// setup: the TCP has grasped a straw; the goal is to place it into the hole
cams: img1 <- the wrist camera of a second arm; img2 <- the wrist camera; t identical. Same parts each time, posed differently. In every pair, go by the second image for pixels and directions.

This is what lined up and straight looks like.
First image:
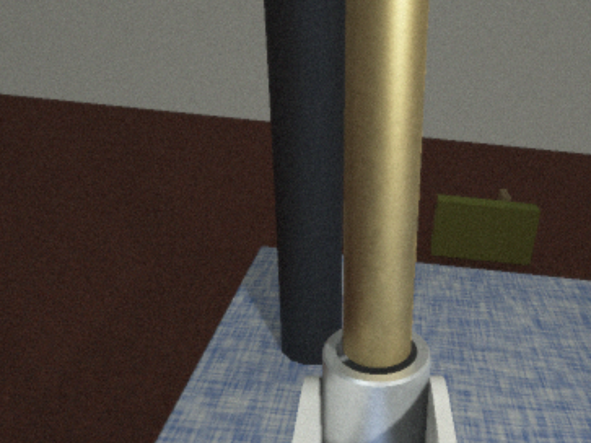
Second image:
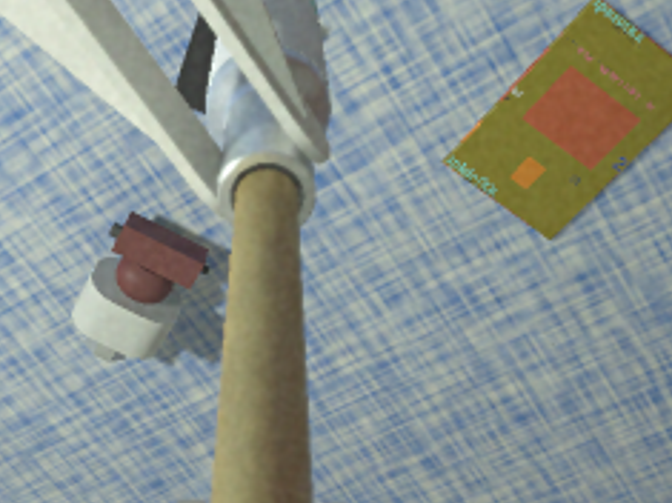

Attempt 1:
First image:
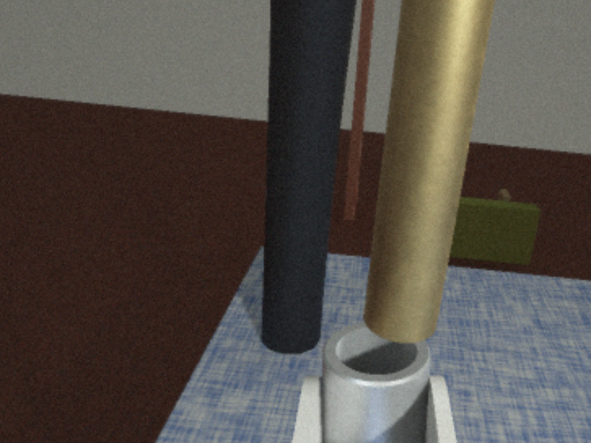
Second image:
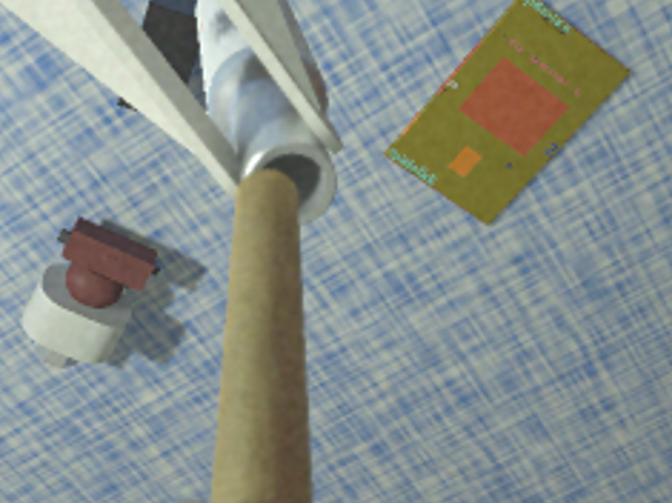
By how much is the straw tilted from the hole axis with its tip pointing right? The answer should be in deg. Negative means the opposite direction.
5.7

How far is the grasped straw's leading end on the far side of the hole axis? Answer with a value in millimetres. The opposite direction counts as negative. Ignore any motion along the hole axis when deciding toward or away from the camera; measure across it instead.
-2.8
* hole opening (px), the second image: [290, 186]
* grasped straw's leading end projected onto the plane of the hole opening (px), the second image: [262, 178]
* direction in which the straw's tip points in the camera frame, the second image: [0.02, -0.40, 0.92]

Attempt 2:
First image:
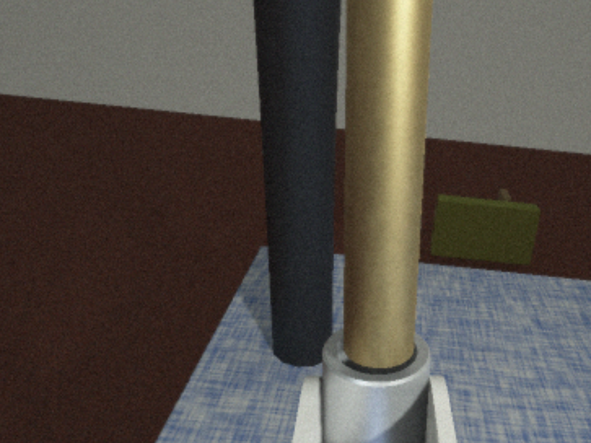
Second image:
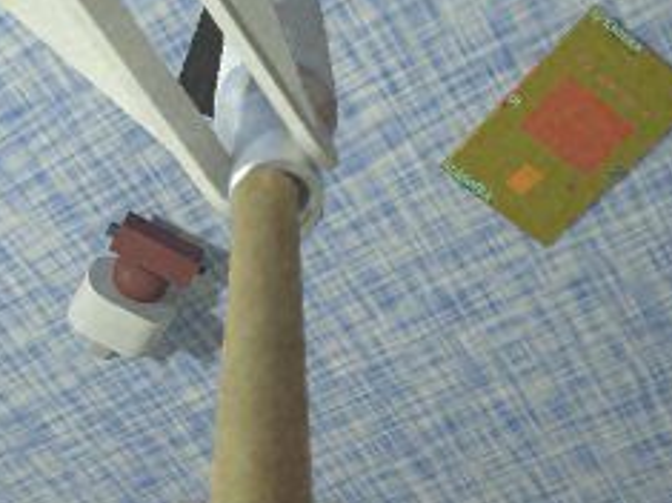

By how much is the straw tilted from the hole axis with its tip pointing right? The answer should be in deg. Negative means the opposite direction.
0.0

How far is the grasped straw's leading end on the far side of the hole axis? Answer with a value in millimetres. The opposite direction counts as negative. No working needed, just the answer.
-2.0
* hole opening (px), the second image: [276, 202]
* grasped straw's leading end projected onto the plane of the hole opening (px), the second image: [266, 191]
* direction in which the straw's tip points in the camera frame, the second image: [0.02, -0.40, 0.92]

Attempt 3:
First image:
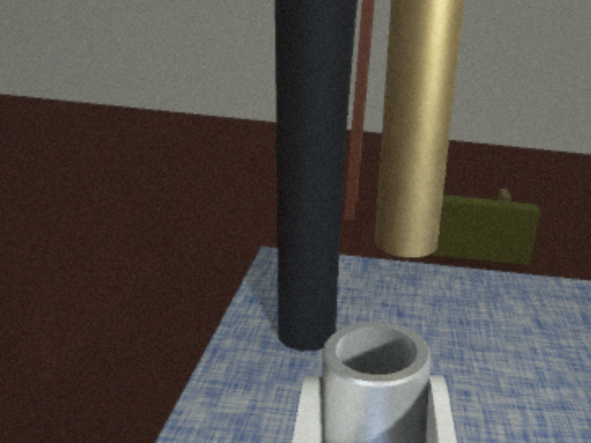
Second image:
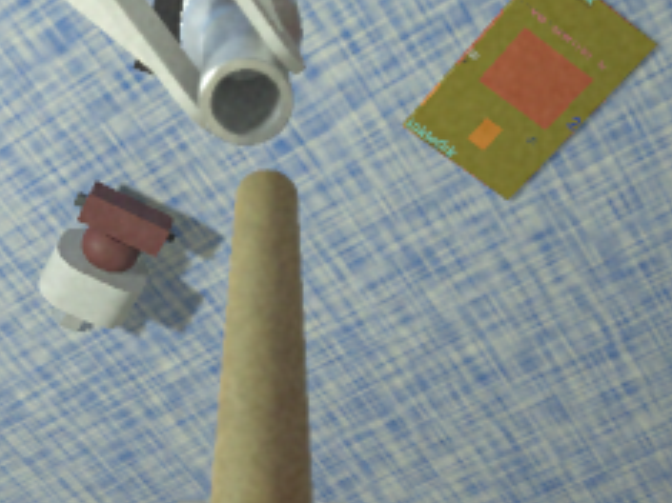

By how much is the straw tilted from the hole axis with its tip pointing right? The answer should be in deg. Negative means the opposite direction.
2.8

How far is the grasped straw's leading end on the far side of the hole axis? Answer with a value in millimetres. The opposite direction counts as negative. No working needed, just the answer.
12.5
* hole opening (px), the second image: [246, 102]
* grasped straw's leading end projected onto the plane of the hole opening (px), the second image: [263, 166]
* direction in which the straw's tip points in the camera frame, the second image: [0.02, -0.40, 0.92]

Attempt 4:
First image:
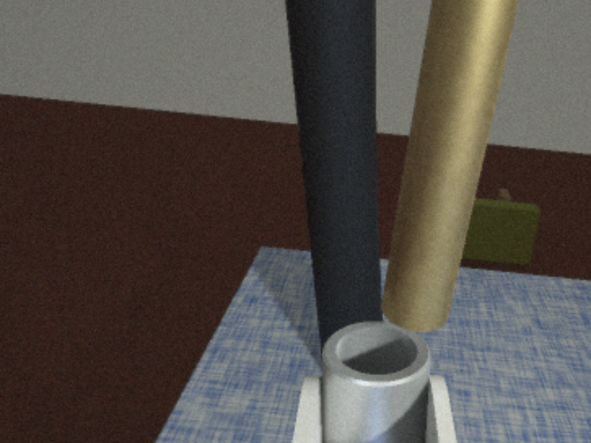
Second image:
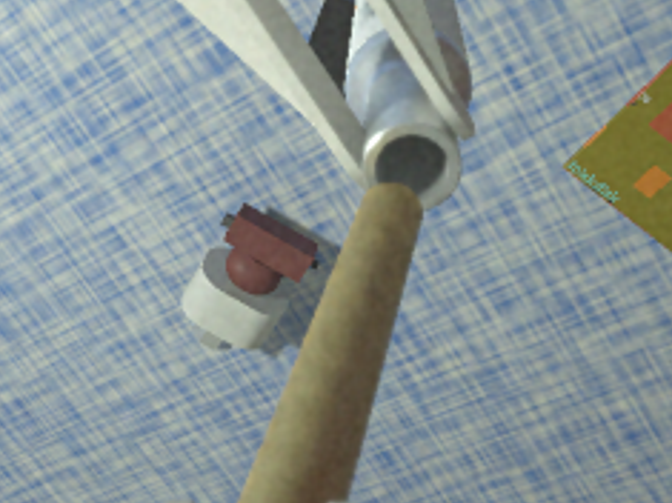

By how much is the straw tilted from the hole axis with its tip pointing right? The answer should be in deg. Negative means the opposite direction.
7.9

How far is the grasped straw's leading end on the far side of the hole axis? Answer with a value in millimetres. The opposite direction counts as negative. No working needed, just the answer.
5.3
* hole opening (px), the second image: [411, 168]
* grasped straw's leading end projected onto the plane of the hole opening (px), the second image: [391, 197]
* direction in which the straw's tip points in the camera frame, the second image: [0.26, -0.37, 0.89]

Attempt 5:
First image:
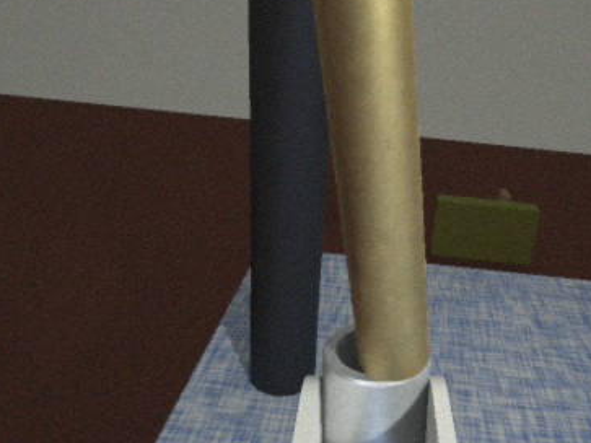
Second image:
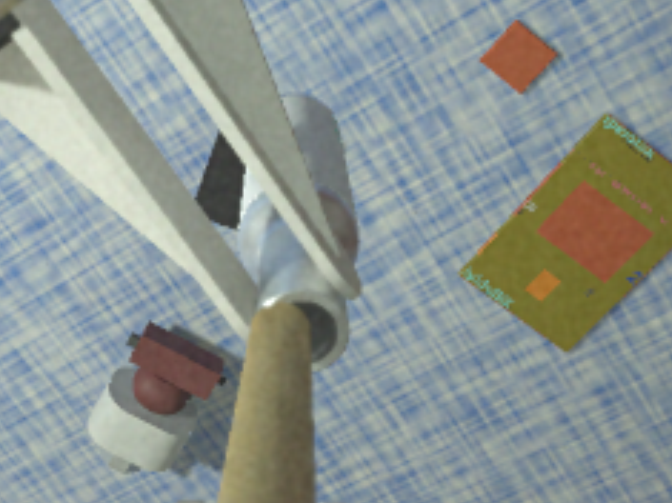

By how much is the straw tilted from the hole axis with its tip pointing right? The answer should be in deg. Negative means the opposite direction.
0.8

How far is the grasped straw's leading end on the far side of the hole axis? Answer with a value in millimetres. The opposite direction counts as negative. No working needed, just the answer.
-1.0
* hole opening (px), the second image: [302, 333]
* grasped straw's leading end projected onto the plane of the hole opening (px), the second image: [280, 328]
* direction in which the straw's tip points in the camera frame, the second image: [0.04, -0.10, 0.99]
